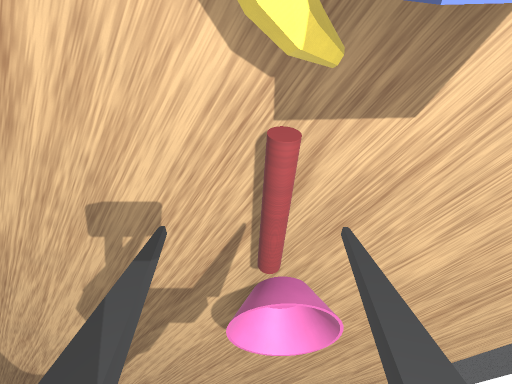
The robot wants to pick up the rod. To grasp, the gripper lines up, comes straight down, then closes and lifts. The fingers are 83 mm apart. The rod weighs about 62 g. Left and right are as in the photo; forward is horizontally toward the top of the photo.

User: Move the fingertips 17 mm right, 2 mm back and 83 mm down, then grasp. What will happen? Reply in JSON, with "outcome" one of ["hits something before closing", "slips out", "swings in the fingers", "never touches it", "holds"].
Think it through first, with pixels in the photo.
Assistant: Open fingertips: [219, 147] and [334, 147]
Their height above the table: 12 mm
Way in: clear.
The fingers overlap it by 12 mm from their tips.
Width at the pads: 23 mm
Once gripped, the pads press on it head-on.
Weight: about 62 g
Center of mass: [275, 212], 64 mm horizontally from the middle of where it's gripped
The pads can hold that.
Answer: {"outcome": "holds"}
